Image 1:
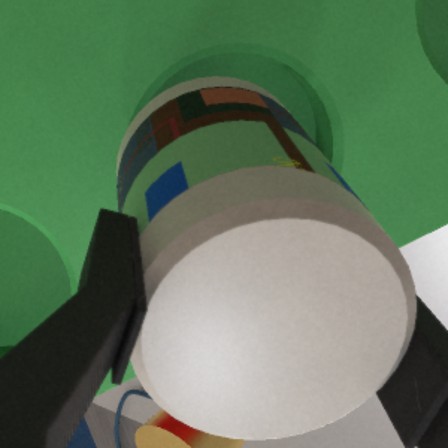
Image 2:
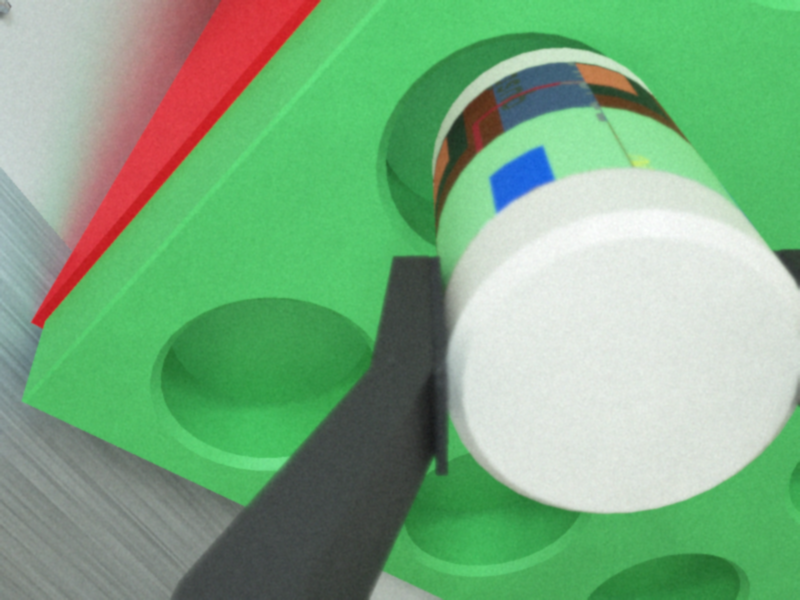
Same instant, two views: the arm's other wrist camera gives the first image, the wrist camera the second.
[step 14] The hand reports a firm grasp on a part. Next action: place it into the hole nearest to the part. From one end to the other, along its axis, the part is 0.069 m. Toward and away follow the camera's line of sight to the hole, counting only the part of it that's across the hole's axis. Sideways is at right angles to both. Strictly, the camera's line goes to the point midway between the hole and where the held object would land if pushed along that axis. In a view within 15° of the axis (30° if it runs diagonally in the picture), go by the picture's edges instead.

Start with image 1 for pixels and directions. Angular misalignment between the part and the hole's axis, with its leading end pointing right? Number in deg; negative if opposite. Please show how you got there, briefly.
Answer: Leading end at (207, 167)
50 mm back along its center line: (248, 275)
If it were straight, that would be at (230, 224)
The difference has a component of 22.2 px right
At about 6.27 px/mm, that's 22.2 / 6.27 = 3.5 mm
Its tail end leans asin(3.5 / 50) = 4° that way, so its leading end points left
So: -4
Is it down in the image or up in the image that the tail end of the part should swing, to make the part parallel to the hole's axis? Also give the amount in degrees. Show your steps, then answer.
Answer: Leading end at (207, 167)
50 mm back along its center line: (248, 275)
If it were straight, that would be at (230, 224)
The difference has a component of 51.9 px down in the image
At about 5.95 px/mm, that's 51.9 / 5.95 = 8.7 mm
Its tail end leans asin(8.7 / 50) = 10° that way, so its leading end points up in the image
So: up, 10 degrees
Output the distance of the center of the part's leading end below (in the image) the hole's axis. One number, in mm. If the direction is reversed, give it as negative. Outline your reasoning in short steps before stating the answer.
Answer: Leading end at (207, 167), hole at (232, 157)
Gap along the axis ≈ 5.1 mm
Pushed straight in, it lands at (206, 163)
Its miss has a component of 6.1 px down in the image
Scale that way ≈ 4.35 px/mm
Offset = 6.1 / 4.35 = 1.4 mm
So: 1.4
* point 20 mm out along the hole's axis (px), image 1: (242, 173)
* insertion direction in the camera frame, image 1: [0.08, -0.33, 0.94]
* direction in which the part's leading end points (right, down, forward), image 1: [0.01, -0.49, 0.87]
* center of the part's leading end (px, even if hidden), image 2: (549, 162)
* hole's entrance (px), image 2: (512, 164)
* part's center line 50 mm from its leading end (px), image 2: (599, 303)
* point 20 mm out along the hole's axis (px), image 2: (537, 225)
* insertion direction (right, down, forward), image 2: [-0.11, -0.61, 0.78]
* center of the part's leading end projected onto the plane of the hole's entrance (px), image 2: (542, 148)
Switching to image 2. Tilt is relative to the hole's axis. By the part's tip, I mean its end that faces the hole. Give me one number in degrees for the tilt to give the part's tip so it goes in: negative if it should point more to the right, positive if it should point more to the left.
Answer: +2°
